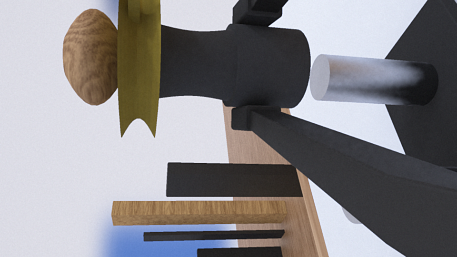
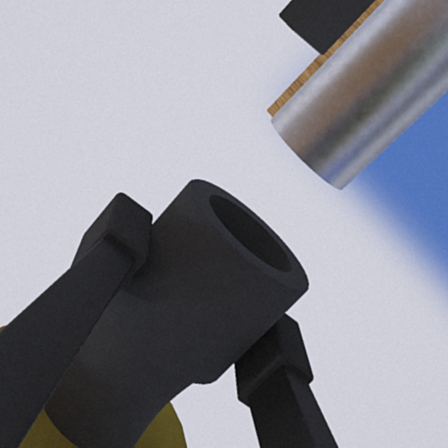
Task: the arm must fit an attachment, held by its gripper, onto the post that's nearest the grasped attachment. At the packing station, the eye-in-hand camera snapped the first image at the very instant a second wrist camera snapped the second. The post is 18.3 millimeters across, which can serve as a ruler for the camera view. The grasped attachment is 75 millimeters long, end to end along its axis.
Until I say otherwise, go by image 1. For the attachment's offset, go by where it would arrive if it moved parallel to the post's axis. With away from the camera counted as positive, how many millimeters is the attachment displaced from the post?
-10.3 mm

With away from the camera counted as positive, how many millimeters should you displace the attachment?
10.3 mm

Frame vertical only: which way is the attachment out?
Toward the top

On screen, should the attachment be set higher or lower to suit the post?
lower

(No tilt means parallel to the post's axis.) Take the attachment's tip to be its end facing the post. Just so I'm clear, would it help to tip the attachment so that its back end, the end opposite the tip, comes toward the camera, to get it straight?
No

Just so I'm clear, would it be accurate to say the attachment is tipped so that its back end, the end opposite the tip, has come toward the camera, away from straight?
Yes
